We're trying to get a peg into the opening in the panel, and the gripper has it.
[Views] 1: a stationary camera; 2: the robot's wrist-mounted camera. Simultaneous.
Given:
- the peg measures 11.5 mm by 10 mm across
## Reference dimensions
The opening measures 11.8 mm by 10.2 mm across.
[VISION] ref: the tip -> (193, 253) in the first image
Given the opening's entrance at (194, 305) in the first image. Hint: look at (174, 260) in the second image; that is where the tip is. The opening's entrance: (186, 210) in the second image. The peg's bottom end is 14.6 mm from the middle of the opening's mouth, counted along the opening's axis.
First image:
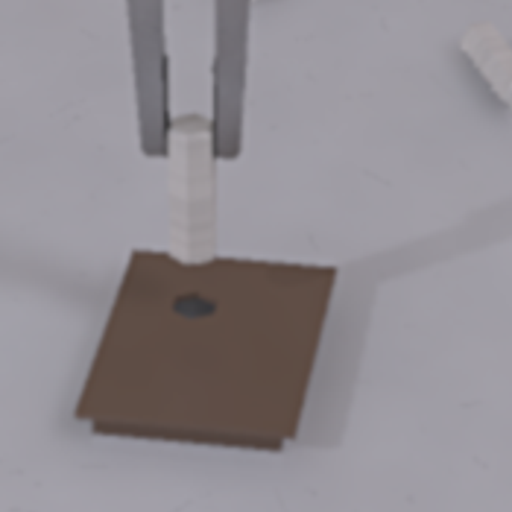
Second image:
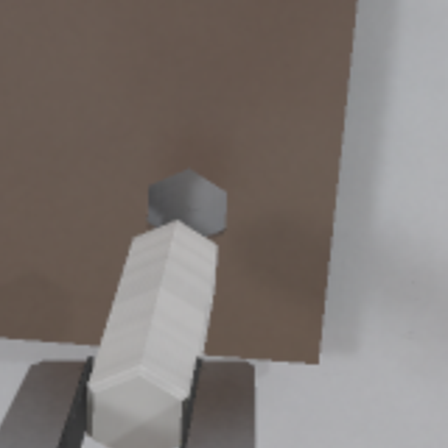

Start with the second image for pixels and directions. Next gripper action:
It's lined up and straight, so push it straight in.
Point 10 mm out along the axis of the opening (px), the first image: (194, 269)
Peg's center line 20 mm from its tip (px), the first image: (192, 179)
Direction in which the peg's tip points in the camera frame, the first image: [-0.01, 0.77, 0.63]
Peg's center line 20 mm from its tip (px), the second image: (154, 344)
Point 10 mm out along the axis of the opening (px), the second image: (178, 244)
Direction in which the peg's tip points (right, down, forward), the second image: [0.01, -0.38, 0.92]
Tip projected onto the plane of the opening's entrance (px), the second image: (186, 210)
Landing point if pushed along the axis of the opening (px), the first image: (194, 305)
